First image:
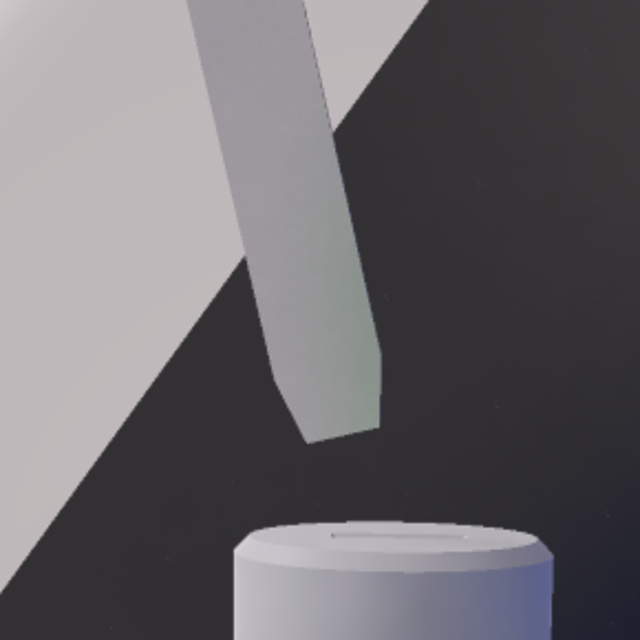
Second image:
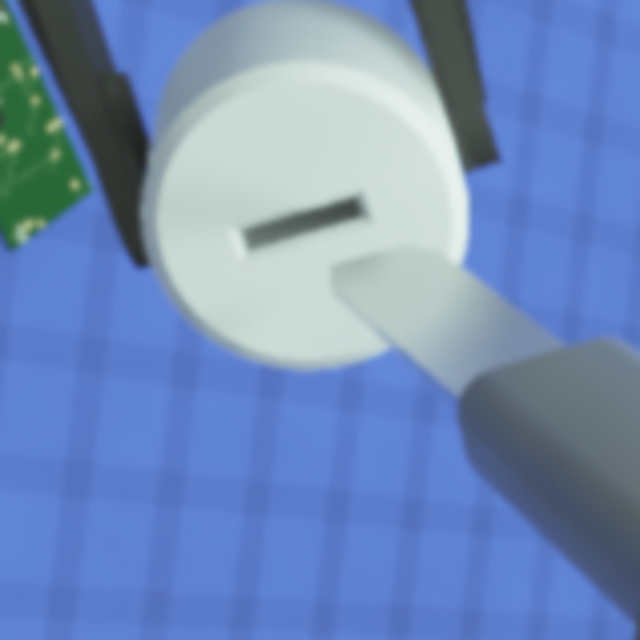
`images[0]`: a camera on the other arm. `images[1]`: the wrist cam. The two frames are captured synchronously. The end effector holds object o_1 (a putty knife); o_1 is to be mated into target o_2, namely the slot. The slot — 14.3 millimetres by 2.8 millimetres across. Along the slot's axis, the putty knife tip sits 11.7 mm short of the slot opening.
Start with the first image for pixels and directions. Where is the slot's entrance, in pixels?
(399, 535)
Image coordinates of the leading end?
(343, 435)
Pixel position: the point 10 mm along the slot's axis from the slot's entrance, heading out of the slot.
(400, 451)
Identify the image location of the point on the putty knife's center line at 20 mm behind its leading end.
(305, 267)
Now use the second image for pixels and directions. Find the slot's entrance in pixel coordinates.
(301, 225)
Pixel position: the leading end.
(368, 257)
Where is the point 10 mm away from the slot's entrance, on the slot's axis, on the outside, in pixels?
(302, 249)
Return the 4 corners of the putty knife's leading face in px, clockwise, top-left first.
(329, 265), (404, 244), (405, 250), (331, 271)
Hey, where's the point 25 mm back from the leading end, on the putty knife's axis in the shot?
(429, 307)
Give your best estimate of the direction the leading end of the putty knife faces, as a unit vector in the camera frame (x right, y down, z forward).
[-0.41, -0.27, 0.87]
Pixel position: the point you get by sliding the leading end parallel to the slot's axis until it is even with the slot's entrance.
(364, 229)
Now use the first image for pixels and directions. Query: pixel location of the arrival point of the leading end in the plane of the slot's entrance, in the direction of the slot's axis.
(342, 532)
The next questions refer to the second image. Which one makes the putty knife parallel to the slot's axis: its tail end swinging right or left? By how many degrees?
13 degrees left
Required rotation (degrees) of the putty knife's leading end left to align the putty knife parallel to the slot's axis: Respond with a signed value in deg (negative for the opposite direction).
-13
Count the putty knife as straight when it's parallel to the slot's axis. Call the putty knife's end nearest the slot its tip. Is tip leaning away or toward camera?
away
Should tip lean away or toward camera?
toward
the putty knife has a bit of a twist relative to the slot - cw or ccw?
cw
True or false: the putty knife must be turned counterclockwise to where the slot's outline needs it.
True
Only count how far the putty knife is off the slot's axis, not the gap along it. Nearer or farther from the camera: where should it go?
nearer
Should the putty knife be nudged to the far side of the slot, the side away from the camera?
No
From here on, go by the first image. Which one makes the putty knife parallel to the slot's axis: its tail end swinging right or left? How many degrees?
13 degrees right
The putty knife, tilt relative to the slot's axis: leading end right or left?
Right
